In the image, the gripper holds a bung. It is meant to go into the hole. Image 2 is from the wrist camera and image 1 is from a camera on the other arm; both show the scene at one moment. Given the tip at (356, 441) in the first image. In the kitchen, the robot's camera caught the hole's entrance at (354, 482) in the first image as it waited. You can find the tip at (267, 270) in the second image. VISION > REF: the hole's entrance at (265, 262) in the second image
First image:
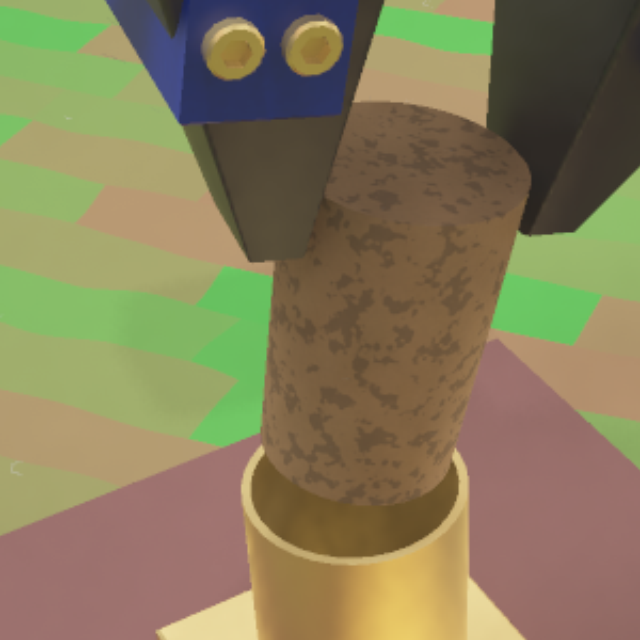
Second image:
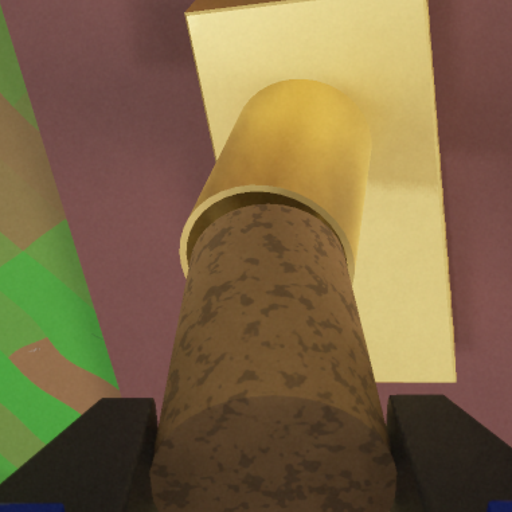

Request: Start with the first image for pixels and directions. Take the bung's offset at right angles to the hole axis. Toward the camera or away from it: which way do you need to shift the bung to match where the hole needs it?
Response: Toward

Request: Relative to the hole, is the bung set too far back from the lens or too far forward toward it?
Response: Too far back from the lens, 3 mm.

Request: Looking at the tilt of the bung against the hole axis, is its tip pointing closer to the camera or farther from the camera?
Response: closer

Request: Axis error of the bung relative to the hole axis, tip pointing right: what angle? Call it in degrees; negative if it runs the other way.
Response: -10.4

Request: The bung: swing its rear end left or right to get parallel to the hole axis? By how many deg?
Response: left, 10.4 deg
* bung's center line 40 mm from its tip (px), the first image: (403, 186)
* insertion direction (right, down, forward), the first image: [0.06, 0.78, 0.62]
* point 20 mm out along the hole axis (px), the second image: (242, 335)
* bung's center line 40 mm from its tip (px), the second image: (272, 461)
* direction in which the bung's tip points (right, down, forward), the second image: [0.03, -0.48, 0.88]
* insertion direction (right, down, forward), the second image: [0.21, -0.46, 0.86]
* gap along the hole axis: 5 mm
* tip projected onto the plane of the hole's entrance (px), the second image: (272, 252)
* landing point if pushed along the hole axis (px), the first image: (357, 470)
